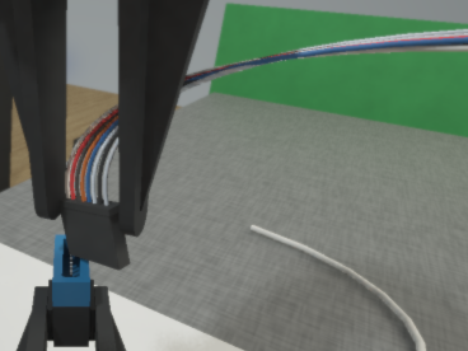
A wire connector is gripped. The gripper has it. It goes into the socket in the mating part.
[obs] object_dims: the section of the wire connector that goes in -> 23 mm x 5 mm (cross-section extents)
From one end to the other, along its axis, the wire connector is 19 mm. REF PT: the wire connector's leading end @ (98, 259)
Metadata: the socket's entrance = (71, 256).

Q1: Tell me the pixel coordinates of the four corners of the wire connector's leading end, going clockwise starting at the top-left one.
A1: (69, 254), (80, 248), (131, 263), (119, 271)
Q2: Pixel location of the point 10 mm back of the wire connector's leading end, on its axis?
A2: (92, 229)
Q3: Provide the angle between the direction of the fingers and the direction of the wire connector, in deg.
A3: 12
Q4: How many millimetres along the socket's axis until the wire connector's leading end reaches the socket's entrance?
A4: 2.7 mm
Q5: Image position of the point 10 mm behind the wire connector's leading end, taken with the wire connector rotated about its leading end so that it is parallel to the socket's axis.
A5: (99, 230)
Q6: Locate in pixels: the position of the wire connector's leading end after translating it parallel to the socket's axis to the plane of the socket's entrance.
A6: (98, 266)
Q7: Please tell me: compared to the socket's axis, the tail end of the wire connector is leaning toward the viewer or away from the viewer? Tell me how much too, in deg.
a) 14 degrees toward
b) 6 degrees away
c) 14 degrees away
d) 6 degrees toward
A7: b
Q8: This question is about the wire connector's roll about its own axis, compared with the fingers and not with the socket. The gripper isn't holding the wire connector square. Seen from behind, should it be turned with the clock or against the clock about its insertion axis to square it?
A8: It should be turned against the clock.
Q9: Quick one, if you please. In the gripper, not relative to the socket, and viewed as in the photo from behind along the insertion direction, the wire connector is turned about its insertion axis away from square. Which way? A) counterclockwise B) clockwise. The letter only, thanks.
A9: B
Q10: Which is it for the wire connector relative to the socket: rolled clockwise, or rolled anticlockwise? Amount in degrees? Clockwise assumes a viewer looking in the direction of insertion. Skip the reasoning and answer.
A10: 40 degrees anticlockwise
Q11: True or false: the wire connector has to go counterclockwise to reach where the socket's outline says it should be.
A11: False.
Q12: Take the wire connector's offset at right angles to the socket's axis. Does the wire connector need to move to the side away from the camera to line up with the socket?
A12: Yes
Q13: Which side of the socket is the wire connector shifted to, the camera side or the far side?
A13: The camera side, 5.9 mm.
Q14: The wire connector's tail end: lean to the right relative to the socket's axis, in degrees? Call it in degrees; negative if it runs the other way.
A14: -12
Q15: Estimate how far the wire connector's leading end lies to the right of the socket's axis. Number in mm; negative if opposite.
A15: 8.6
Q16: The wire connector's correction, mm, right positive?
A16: -8.6 mm
